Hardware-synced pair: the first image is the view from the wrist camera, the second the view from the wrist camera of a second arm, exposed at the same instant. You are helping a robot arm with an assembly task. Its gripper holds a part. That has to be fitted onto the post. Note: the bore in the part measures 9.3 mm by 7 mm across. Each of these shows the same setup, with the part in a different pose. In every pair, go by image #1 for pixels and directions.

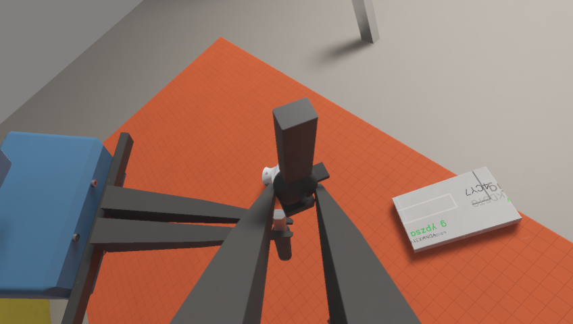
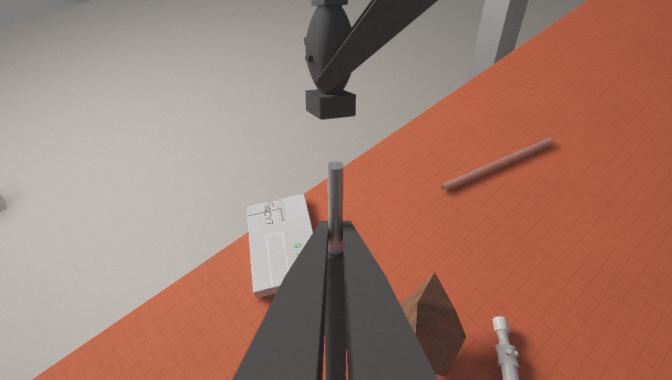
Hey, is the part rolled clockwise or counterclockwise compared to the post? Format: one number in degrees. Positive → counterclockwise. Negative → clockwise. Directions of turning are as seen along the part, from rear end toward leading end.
24

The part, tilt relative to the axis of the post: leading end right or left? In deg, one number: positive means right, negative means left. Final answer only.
0

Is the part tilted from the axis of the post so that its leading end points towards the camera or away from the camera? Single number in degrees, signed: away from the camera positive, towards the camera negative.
0

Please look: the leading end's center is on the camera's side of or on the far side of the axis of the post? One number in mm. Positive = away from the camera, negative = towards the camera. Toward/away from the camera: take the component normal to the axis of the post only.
1.2

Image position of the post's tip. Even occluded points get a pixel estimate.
[278, 214]

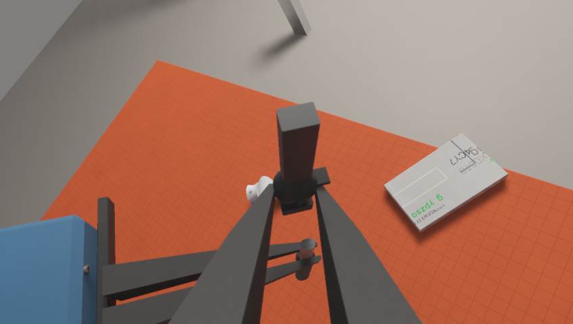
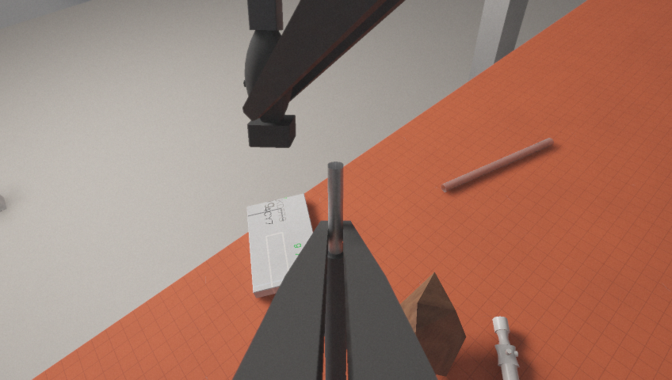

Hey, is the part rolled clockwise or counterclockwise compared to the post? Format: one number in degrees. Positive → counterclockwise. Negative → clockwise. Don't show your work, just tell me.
-2

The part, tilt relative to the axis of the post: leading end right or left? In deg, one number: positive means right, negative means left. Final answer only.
-1

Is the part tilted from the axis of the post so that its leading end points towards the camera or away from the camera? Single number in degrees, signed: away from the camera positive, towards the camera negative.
1

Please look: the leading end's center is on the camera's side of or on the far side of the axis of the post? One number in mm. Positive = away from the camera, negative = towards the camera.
21.6

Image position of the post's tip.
[307, 244]

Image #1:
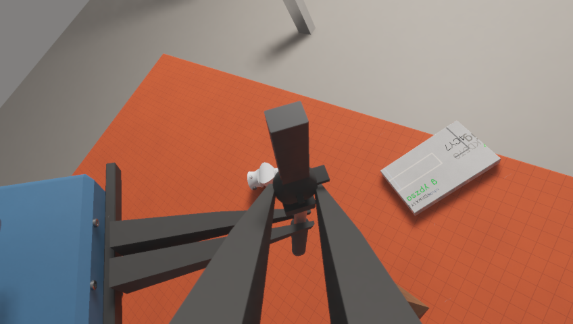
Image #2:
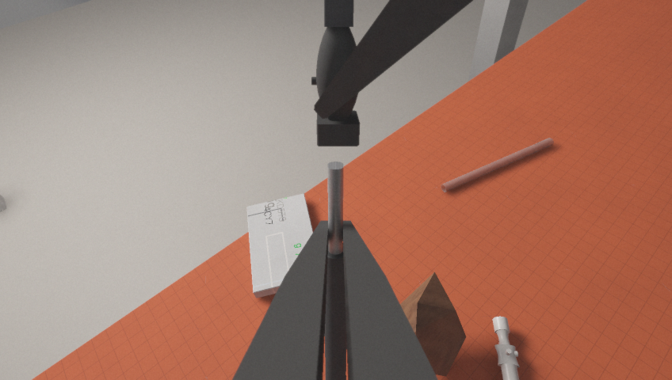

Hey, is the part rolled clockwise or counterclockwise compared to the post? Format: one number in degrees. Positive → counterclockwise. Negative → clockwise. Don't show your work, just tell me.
2

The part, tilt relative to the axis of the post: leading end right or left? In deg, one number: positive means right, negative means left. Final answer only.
3

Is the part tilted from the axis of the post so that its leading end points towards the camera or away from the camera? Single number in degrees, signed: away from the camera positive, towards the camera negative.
1

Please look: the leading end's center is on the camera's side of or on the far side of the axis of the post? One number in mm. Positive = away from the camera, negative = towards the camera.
-1.4

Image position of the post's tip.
[300, 205]

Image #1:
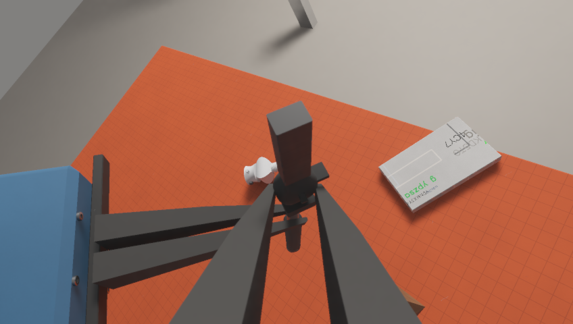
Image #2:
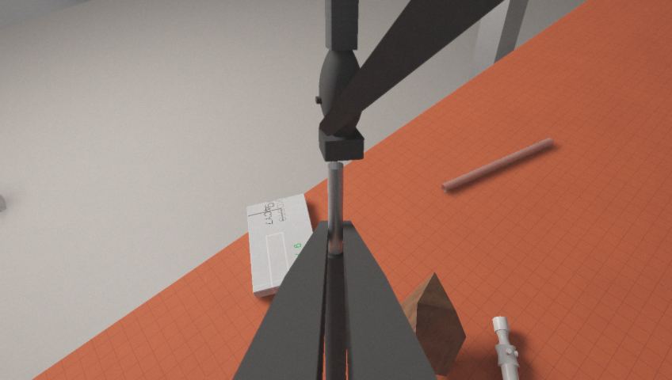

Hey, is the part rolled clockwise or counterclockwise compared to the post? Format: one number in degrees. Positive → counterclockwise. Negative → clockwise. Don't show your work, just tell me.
10

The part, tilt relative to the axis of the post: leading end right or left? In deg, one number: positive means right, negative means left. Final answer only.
2

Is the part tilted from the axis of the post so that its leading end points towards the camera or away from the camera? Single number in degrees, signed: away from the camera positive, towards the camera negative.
1

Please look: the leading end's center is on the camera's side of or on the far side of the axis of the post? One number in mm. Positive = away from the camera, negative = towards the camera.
-1.3

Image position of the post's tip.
[292, 200]
